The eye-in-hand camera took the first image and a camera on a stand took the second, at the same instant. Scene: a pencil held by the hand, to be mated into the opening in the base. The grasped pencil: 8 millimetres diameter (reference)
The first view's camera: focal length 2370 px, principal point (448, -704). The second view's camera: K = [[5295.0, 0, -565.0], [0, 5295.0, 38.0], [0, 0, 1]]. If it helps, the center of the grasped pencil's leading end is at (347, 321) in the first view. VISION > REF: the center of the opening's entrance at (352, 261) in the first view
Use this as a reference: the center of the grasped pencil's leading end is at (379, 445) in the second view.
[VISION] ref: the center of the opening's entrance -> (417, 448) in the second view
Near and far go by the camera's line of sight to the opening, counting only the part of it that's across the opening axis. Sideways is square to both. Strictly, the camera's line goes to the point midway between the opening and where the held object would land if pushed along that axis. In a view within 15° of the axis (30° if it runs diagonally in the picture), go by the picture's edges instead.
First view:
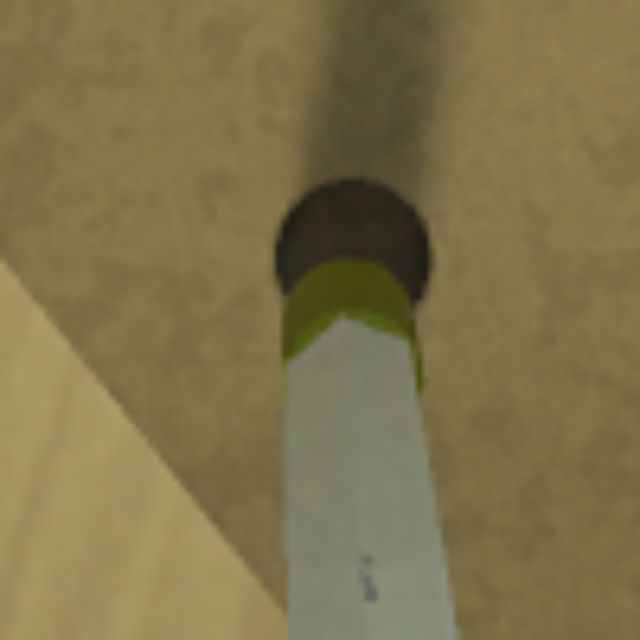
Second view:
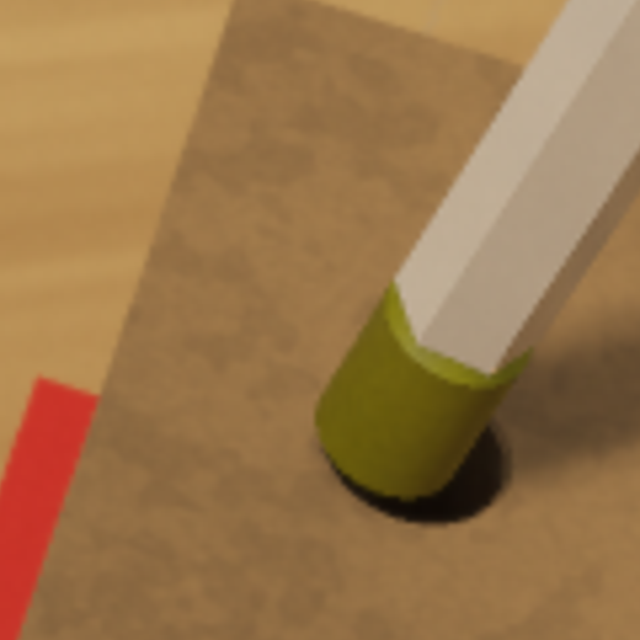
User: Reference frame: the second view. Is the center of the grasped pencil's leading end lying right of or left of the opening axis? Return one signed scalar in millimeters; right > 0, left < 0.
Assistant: -2
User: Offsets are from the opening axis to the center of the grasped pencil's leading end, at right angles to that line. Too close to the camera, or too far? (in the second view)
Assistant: Too close.
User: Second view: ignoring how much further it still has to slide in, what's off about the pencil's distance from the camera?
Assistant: it's too close
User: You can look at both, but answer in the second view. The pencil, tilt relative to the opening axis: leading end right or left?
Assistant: Left
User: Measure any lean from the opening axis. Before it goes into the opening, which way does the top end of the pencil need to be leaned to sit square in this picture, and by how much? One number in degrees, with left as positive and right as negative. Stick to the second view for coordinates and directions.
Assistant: 8°
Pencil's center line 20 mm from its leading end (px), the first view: (357, 444)
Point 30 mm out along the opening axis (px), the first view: (304, 501)
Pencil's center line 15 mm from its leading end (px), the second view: (489, 275)
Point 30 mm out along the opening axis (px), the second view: (565, 67)
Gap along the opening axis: 2 mm
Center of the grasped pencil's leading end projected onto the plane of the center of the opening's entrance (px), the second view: (372, 466)
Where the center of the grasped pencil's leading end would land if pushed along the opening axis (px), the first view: (349, 310)
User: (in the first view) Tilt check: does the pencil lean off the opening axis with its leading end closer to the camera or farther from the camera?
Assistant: Farther
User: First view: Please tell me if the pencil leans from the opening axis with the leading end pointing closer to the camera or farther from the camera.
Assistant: Farther
